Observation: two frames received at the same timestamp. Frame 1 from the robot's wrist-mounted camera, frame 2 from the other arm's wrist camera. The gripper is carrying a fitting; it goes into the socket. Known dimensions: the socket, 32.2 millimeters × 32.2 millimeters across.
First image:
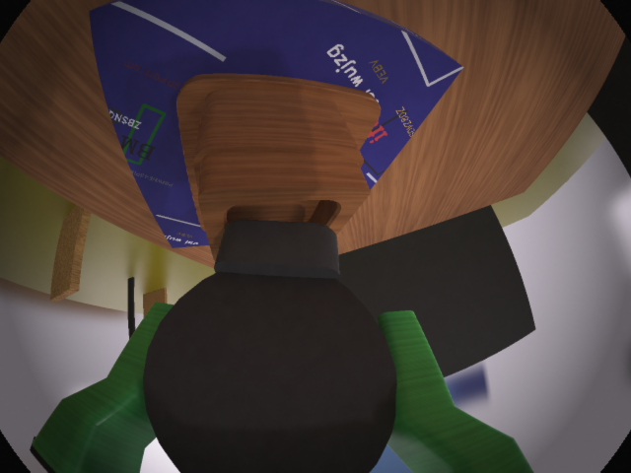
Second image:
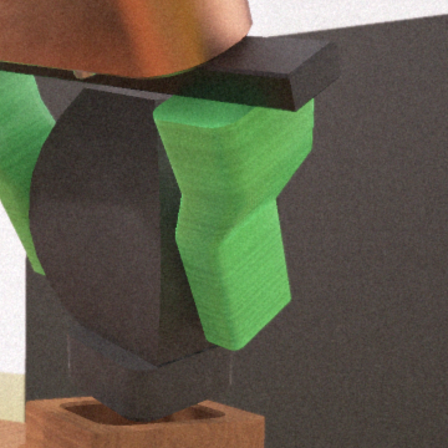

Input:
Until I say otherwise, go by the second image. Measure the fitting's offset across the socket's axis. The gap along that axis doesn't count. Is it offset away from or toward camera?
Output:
Away

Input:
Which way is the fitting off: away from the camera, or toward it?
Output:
away

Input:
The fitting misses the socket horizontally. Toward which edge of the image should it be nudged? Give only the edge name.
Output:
left

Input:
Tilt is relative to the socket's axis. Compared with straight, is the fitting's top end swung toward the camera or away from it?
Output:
The top end is swung toward the camera.

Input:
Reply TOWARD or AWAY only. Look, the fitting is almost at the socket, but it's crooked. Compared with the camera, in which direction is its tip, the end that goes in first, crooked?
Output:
AWAY

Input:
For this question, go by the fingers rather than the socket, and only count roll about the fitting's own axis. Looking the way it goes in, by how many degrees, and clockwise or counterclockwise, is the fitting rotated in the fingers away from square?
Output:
It's rotated 5° clockwise away from square.

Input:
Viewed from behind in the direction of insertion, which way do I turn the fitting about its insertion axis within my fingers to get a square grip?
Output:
Anticlockwise

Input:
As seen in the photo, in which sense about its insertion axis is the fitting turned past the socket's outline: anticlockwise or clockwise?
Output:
anticlockwise

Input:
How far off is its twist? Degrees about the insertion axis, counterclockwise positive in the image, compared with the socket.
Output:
+11

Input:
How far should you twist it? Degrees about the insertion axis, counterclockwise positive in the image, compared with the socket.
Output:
-11
